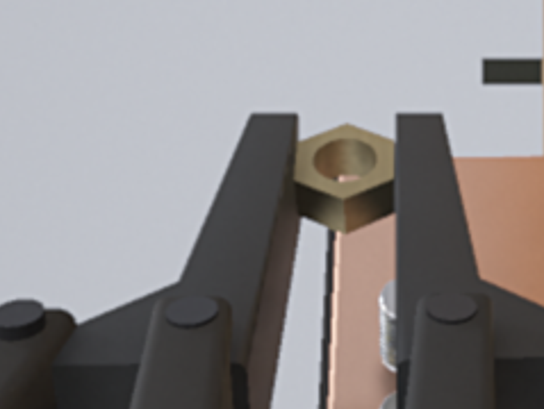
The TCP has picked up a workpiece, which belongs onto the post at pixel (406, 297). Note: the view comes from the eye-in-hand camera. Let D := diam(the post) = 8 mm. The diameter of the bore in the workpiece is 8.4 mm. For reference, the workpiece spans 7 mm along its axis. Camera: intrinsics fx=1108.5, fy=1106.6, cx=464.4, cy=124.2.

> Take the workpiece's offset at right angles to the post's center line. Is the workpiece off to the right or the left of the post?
It's off to the left.
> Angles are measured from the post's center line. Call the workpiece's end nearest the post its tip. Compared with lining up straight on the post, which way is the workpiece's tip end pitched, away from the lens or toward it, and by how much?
Toward the lens, 5°
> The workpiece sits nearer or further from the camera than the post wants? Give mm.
Further, 2 mm.
